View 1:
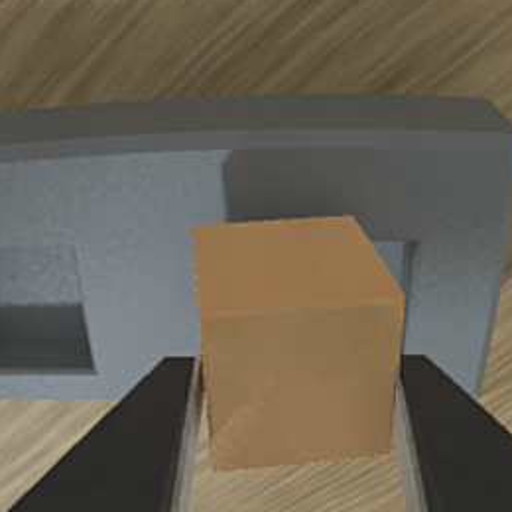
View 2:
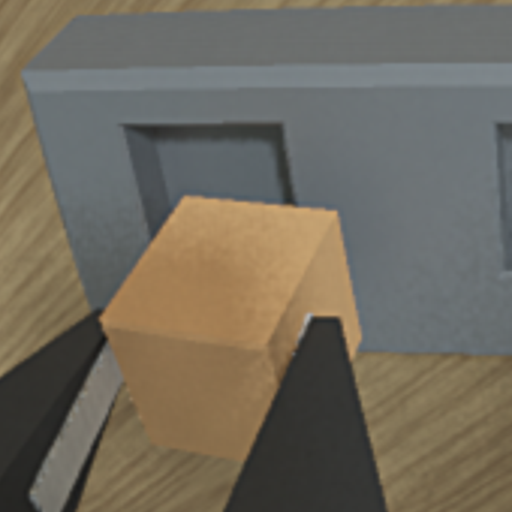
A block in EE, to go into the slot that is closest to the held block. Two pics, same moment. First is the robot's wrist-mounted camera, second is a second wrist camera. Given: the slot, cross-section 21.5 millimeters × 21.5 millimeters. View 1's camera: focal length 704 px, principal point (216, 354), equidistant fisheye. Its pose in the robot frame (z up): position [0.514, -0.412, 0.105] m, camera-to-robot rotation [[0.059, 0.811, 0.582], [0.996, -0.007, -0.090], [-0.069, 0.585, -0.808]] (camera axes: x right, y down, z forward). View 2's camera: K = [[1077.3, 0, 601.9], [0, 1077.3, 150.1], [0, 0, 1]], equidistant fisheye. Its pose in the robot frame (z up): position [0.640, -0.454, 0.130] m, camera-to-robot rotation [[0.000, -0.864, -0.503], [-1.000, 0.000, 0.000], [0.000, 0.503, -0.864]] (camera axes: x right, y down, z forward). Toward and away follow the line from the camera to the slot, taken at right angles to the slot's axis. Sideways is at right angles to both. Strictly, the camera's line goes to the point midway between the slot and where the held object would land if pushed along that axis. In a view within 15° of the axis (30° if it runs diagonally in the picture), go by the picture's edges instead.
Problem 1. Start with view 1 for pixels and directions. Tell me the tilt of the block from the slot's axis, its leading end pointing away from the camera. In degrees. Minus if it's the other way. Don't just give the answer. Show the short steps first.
Leading end at (274, 291)
20 mm back along its center line: (298, 373)
If it were straight, that would be at (273, 385)
The difference has a component of 8.4 px closer to the camera
At about 7.29 px/mm, that's 8.4 / 7.29 = 1.2 mm
Its tail end leans asin(1.2 / 20) = 3° that way, so its leading end points farther from the camera
Final answer: 3

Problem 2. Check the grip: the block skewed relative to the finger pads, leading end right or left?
left

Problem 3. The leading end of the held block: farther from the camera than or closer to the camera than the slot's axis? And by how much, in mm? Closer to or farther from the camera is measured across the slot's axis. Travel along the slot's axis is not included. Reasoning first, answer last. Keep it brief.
View 1: leading end at (274, 291), slot at (335, 310)
View 2: leading end at (275, 266), slot at (213, 201)
Let g be the gap along the axis, d the offset away from view 1's camera, and s the offset to the right in view 1
s ≈ -8.3 mm
In view 1 it looks -3.6 mm out along the axis: 0.54 g + 0.84 d + 0.06 s = -3.6
In view 2 it looks 3.3 mm out along the axis: 0.62 g - 0.61 d + 0.49 s = 3.3
Solving: g = 5.1 mm, d = -6.9 mm
Final answer: closer, 6.9 mm

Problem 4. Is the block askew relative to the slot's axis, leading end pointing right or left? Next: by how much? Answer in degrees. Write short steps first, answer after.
Leading end at (274, 291)
20 mm back along its center line: (298, 373)
If it were straight, that would be at (273, 385)
The difference has a component of 26.0 px right
At about 9.21 px/mm, that's 26.0 / 9.21 = 2.8 mm
Its tail end leans asin(2.8 / 20) = 8° that way, so its leading end points left
Final answer: left, 8 degrees

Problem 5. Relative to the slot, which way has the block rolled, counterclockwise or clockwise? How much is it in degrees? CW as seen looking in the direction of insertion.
0 degrees

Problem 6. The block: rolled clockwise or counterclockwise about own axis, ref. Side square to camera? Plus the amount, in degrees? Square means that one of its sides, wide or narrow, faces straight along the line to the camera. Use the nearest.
clockwise, 14 degrees
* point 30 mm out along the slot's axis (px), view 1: (353, 457)
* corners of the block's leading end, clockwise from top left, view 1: (195, 228), (347, 218), (343, 347), (205, 359)
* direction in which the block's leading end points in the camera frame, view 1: [-0.06, -0.52, 0.85]
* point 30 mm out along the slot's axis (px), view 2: (133, 354)
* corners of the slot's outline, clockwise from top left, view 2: (120, 128), (279, 127), (305, 271), (156, 267)
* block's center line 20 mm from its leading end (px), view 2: (213, 378)
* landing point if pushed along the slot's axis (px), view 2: (285, 242)
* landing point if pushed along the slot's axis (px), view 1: (274, 272)
